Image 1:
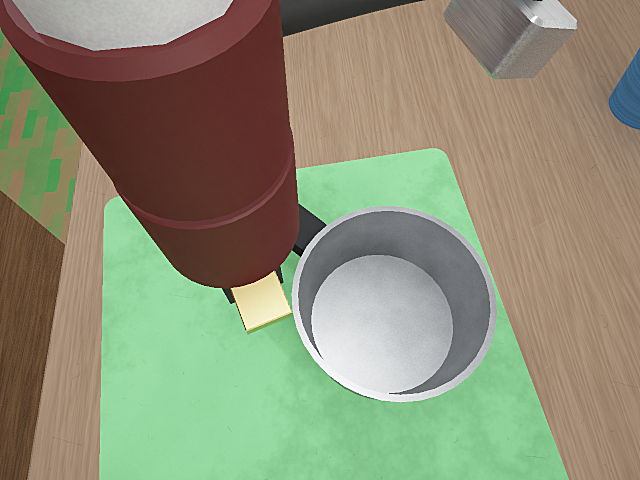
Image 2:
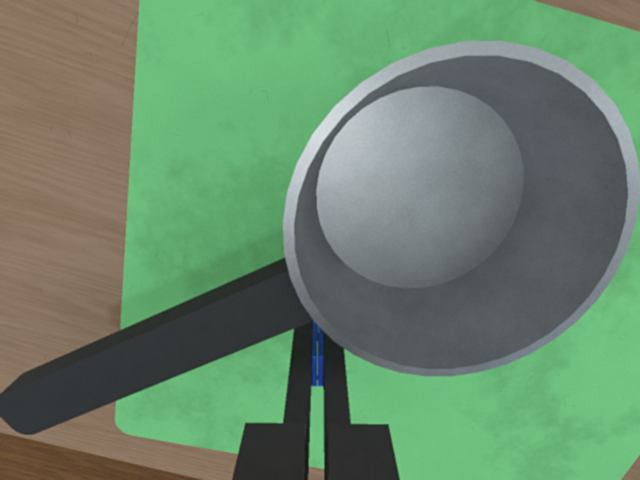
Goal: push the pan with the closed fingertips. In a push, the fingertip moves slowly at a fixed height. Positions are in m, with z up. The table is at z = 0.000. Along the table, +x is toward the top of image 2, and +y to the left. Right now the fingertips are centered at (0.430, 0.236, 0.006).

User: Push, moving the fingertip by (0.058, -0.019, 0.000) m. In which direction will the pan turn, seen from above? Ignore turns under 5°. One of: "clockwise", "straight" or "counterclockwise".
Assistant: clockwise
